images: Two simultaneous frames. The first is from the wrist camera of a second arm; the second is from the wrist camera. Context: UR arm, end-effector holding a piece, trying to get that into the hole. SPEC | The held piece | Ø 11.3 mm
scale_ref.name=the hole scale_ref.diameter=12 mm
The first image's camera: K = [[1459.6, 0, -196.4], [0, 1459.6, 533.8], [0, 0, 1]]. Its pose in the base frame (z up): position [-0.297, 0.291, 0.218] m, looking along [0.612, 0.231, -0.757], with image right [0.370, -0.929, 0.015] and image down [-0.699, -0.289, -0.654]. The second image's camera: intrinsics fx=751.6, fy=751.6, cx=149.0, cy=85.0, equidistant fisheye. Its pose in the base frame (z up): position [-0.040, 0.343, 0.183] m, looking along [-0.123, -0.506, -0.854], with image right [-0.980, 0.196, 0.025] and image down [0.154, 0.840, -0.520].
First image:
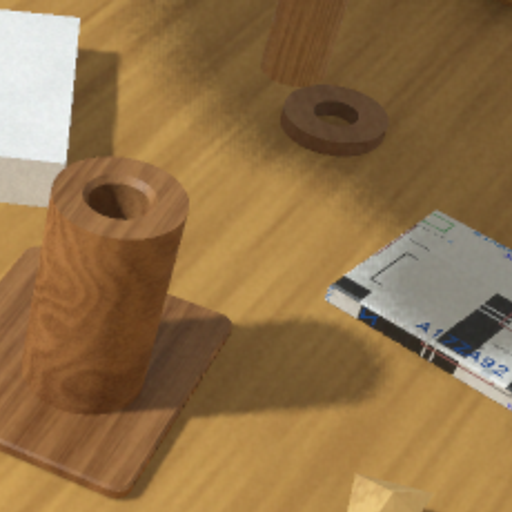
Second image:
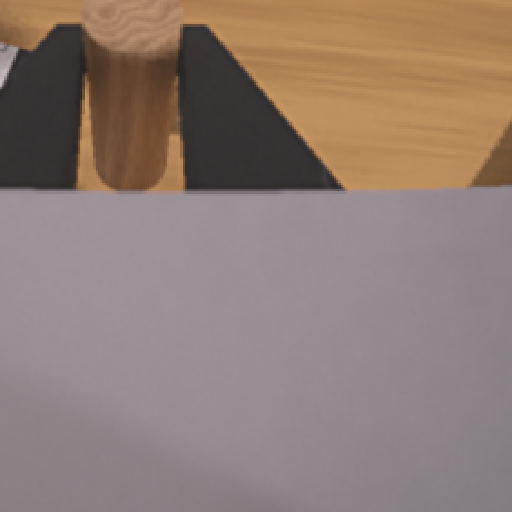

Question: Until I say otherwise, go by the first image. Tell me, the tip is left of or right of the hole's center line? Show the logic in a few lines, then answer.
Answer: Tip at [292, 69], hole at [120, 196]
Gap along the axis ≈ 28.5 mm
Pushed straight in, it lands at [252, 202]
Its miss has a component of 130.3 px right
Scale that way ≈ 5.33 px/mm
Offset = 130.3 / 5.33 = 24.4 mm
Answer: Right
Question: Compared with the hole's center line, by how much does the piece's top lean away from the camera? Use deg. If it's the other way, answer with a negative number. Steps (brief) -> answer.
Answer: Tip at [292, 69]
10 mm back along its center line: [308, 17]
If it were straight, that would be at [308, 17]
The difference has a component of 0.0 px farther from the camera
At about 2.94 px/mm, that's 0.0 / 2.94 = 0.0 mm
Its top leans asin(0.0 / 10) = 0° that way
Answer: 0
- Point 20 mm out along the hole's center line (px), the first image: [139, 105]
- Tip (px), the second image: [130, 160]
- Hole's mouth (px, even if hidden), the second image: [199, 338]
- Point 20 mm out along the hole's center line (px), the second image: [211, 311]
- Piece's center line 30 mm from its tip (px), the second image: [131, 53]
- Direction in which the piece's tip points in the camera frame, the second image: [-0.03, 0.52, 0.85]
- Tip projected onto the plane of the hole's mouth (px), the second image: [130, 225]
